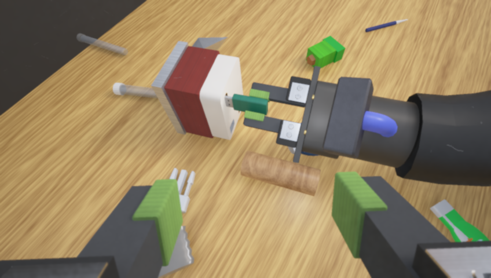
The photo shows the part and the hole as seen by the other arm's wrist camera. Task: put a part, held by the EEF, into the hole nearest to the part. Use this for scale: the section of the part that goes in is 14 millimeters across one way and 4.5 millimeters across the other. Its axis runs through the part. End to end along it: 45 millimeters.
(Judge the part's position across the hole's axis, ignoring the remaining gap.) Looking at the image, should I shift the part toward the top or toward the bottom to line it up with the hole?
Shift it toward the top of the image.
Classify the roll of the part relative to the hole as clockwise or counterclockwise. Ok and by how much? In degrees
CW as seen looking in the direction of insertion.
Unclear from this view: somewhere between 33° clockwise and 2° counterclockwise. A closer look or another angle would help.
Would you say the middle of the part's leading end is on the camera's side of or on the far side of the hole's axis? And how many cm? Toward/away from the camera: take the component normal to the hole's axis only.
Unclear from this view: probably between 0.70 cm to the camera's side and 0.90 cm to the far side. A closer look or another angle would help.
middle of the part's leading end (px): (225, 100)
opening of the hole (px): (226, 98)
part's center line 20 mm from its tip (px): (243, 103)
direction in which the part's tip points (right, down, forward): [-0.95, -0.20, 0.22]
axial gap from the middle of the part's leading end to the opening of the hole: 0.04 cm
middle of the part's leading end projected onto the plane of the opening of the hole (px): (225, 100)
